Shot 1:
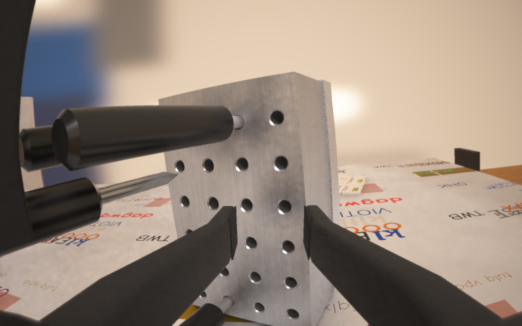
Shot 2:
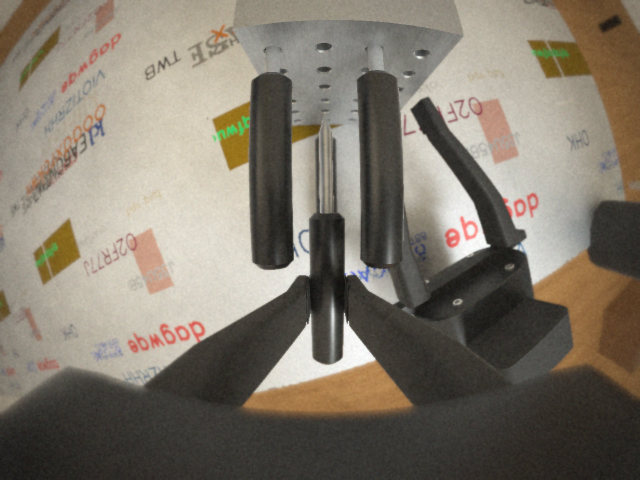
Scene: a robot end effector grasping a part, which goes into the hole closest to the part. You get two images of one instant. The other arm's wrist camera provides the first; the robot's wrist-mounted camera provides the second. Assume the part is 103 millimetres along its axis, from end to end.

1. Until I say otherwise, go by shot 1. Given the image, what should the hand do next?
It's lined up and straight, so push it straight in.
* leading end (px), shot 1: x=177, y=174
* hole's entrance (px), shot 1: x=208, y=165
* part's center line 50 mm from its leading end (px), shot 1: x=62, y=208
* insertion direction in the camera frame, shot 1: [0.45, -0.17, 0.88]
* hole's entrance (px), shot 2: x=324, y=70
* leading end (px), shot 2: x=325, y=114
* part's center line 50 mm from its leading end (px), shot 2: x=327, y=242
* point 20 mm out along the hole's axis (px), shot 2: x=325, y=114
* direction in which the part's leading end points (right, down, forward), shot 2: [-0.01, -0.99, -0.14]
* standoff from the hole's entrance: 20.3 mm
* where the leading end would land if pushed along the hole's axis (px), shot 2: x=324, y=70
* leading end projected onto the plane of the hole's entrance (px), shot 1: x=208, y=165
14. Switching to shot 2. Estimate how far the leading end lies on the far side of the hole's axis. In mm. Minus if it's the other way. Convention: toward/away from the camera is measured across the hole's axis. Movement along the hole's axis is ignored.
0.1
